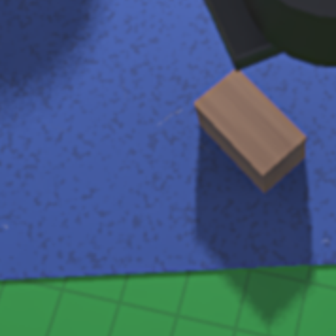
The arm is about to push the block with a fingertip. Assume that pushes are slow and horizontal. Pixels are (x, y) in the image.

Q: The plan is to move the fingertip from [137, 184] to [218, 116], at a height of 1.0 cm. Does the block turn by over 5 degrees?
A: Yes
